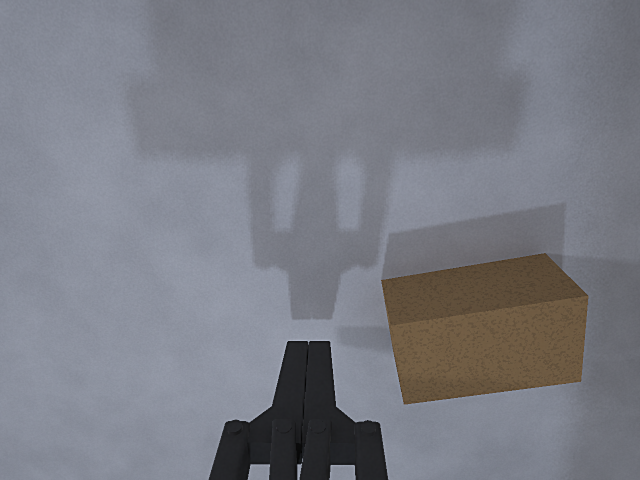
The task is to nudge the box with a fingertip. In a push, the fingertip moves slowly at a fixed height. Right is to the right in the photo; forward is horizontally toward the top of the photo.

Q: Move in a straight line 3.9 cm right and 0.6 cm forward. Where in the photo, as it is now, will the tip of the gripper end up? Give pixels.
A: (406, 341)

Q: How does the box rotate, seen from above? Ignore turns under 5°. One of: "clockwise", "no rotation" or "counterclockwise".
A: no rotation
